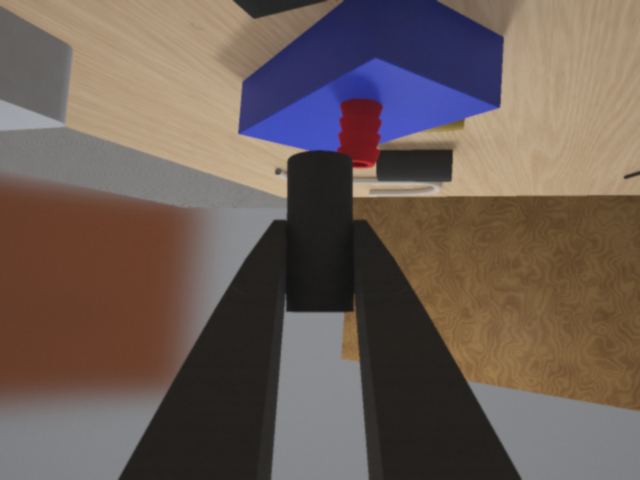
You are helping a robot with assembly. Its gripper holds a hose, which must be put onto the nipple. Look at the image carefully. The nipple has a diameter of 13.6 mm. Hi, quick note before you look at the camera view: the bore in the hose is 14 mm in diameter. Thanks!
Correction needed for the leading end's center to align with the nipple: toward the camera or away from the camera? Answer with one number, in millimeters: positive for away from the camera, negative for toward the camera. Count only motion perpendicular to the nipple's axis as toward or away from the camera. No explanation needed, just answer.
+11

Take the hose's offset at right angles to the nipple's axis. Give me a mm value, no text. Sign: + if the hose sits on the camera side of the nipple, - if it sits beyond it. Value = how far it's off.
11

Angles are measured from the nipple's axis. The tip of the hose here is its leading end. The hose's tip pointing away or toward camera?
away

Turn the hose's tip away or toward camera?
toward
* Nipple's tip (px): (357, 164)
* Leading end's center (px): (320, 160)
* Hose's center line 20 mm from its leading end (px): (320, 228)
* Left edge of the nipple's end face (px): (340, 163)
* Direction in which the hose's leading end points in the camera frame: [0.00, -0.99, 0.13]
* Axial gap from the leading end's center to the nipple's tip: 2 mm
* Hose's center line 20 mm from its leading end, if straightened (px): (314, 229)
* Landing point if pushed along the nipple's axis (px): (320, 153)
